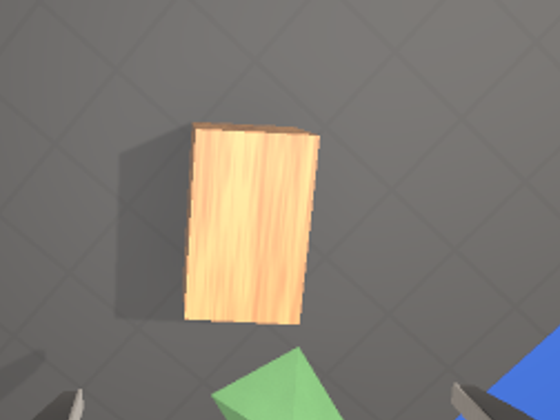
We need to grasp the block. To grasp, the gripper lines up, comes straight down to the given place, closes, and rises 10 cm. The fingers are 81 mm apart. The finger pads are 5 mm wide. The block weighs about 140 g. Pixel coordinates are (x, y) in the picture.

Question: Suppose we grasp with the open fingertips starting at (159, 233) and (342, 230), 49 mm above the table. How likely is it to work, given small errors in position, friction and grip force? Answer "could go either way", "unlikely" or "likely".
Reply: likely
